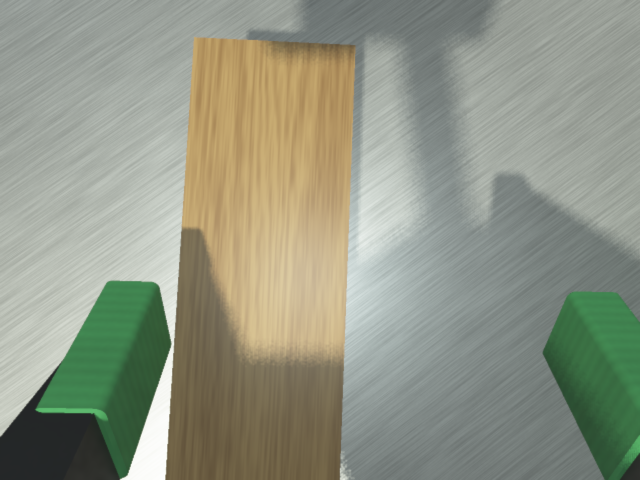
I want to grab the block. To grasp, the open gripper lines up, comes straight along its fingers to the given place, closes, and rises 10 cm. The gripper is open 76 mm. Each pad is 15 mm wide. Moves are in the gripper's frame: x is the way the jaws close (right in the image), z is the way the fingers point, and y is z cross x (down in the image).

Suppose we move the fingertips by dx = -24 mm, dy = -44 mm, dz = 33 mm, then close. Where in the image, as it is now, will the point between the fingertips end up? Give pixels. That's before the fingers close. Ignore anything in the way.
(244, 39)

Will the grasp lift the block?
No

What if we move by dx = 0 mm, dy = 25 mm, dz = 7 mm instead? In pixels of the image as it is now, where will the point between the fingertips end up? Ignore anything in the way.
(350, 374)

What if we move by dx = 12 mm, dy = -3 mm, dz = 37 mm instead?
(399, 210)
